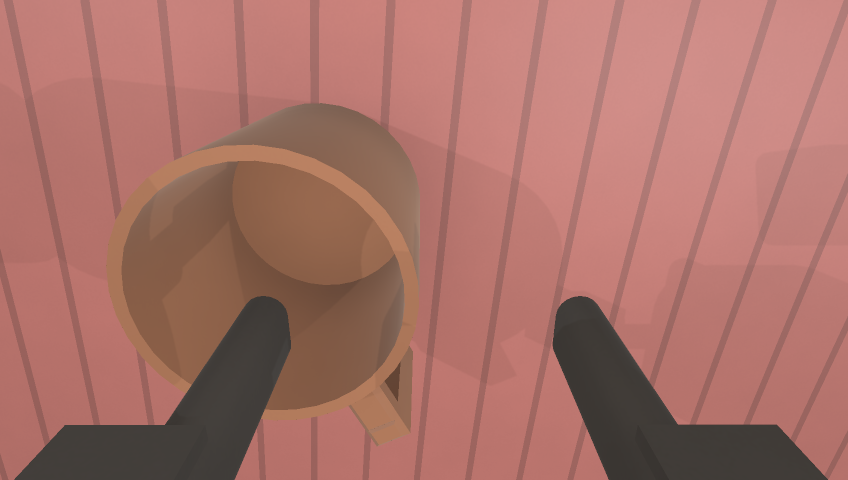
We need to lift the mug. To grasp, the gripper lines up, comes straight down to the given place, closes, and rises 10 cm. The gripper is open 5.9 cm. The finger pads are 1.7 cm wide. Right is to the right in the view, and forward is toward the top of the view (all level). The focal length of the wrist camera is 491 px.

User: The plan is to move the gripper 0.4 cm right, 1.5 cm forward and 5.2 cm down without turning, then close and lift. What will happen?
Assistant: It's held firmly, and lifts cleanly.

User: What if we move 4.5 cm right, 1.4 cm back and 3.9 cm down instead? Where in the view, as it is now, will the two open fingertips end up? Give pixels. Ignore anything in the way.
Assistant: (473, 296) and (663, 296)

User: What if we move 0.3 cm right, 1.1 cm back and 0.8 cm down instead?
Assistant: (315, 346) and (552, 346)
